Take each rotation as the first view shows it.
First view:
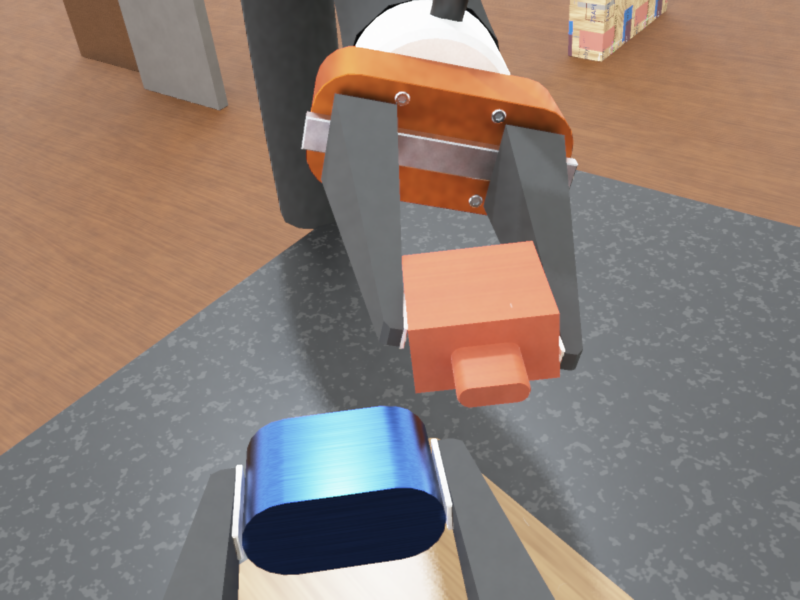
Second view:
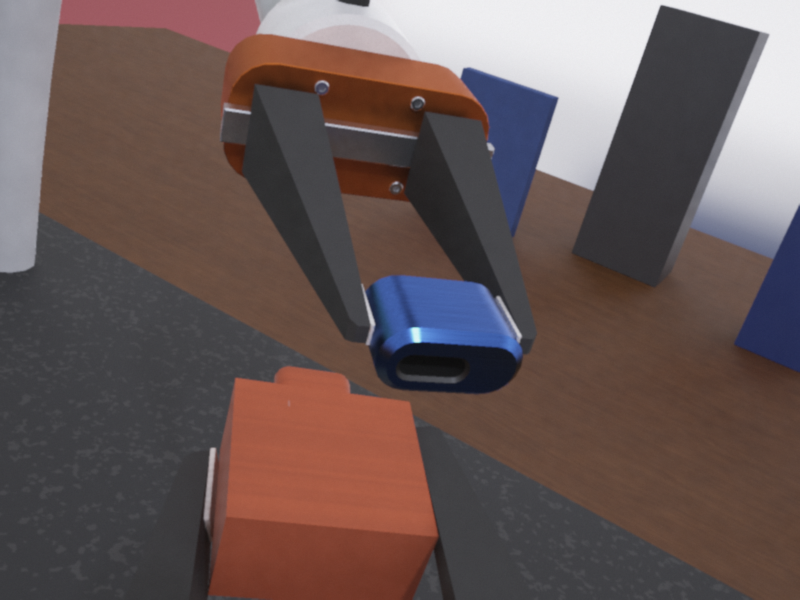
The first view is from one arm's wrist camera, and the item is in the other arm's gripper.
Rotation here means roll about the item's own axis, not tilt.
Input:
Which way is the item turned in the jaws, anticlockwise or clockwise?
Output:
anticlockwise
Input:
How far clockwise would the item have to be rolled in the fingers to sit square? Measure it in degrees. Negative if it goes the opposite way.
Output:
17
